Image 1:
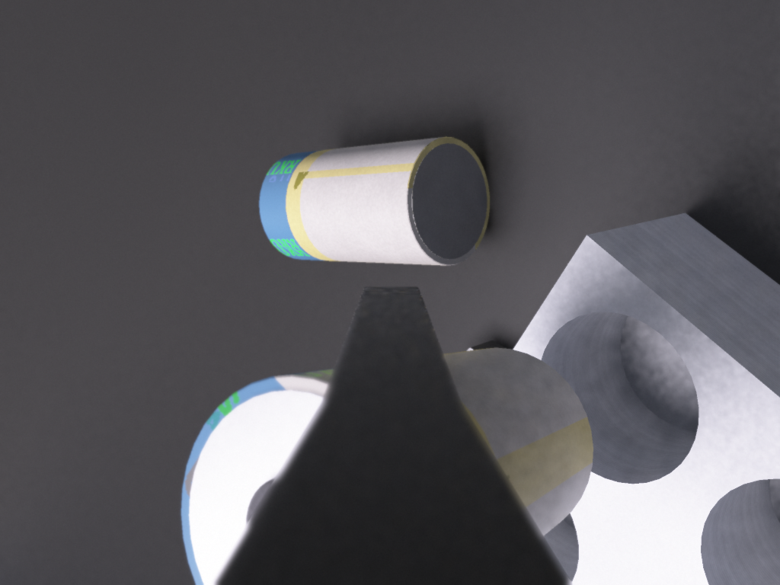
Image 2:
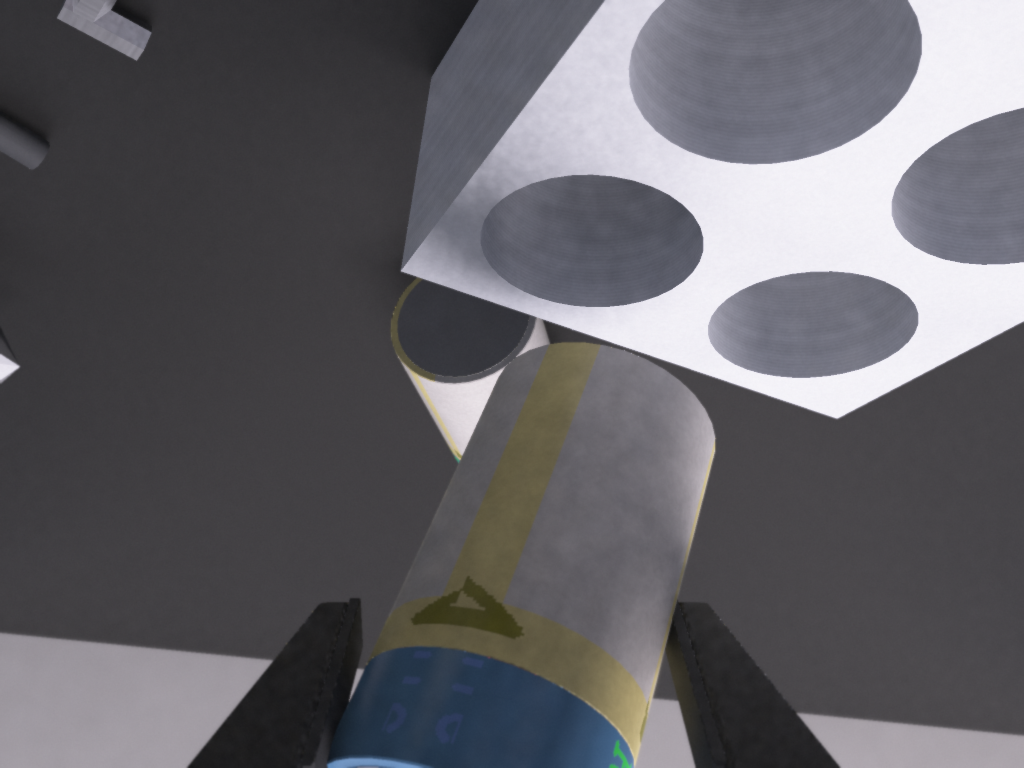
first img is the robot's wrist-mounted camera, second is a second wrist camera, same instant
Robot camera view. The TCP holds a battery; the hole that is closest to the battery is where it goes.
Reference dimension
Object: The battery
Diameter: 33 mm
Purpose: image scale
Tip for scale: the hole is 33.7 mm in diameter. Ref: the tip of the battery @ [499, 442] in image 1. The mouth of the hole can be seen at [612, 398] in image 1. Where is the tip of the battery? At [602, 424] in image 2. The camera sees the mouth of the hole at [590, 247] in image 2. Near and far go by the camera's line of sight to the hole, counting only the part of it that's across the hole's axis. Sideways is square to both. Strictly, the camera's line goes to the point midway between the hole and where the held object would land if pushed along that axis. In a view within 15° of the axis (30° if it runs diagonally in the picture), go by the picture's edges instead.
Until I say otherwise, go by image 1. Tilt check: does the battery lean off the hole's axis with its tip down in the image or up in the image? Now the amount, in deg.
Down, 1 deg
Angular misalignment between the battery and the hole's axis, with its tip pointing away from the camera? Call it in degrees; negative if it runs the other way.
19
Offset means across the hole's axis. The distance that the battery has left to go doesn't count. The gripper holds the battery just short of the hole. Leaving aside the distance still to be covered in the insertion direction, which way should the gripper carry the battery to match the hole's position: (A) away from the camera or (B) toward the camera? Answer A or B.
B
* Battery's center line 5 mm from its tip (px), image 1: [488, 446]
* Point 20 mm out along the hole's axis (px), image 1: [554, 428]
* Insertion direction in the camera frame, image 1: [0.70, -0.17, 0.70]
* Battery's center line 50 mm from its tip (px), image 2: [489, 742]
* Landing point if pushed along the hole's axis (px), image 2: [608, 273]
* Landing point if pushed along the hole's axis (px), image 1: [580, 402]
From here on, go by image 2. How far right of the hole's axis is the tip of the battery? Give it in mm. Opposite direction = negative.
2.9
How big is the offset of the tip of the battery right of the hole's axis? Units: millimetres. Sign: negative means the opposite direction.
2.9
